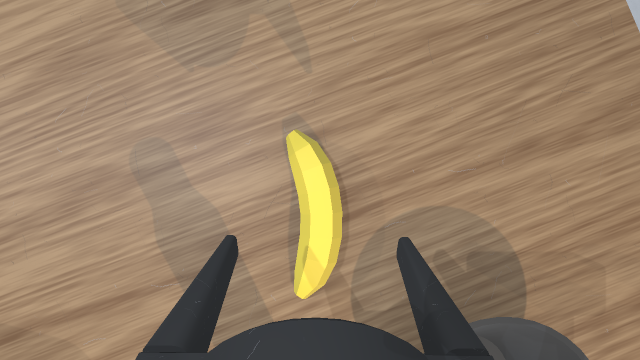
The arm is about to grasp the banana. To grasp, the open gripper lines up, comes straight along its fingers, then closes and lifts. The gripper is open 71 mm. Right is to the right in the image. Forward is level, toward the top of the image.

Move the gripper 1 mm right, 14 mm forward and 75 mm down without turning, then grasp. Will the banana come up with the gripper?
Yes.

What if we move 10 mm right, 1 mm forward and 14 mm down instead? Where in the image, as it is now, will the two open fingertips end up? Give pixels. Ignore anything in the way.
(264, 237) and (409, 239)

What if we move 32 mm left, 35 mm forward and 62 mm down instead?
(213, 173) and (323, 174)

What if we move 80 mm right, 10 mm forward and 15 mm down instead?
(406, 219) and (548, 221)

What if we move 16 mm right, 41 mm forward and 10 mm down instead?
(277, 156) and (424, 158)

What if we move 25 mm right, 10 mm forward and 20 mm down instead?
(297, 218) and (436, 219)

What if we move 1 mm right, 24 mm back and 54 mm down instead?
(262, 268) and (377, 269)

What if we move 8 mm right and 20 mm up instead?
(245, 254) and (432, 256)
